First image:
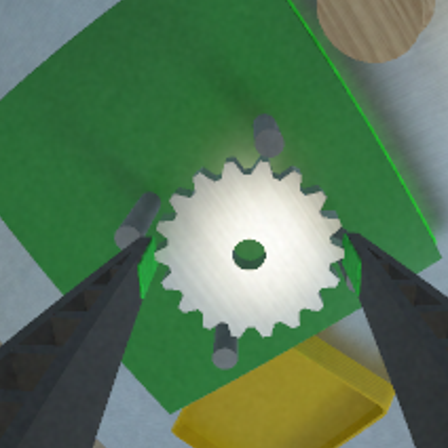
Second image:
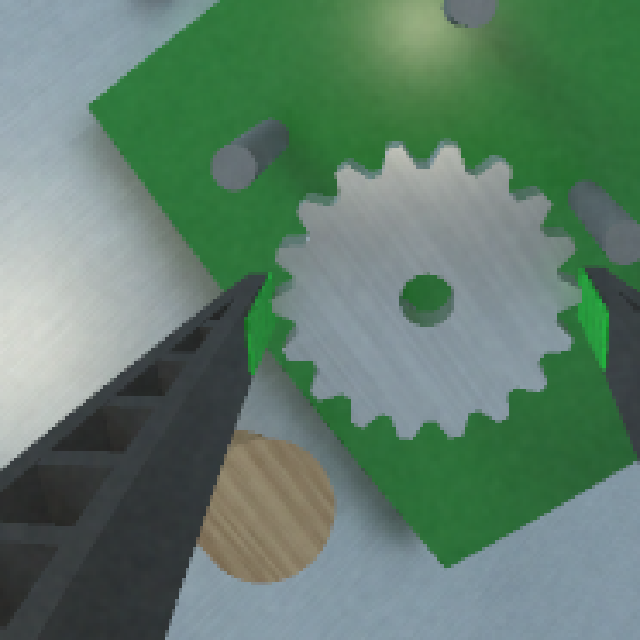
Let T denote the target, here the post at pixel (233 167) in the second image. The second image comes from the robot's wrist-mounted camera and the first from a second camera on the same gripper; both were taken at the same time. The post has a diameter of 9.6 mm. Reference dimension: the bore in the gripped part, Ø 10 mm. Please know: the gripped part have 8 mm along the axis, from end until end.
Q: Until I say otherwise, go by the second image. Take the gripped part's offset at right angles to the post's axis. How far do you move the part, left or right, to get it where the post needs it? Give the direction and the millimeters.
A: 39.5 mm left

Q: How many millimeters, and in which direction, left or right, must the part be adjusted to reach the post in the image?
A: 39.5 mm, left

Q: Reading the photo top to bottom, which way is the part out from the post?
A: Toward the bottom

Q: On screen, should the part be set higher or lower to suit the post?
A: higher

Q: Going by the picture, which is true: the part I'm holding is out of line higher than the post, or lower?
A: lower
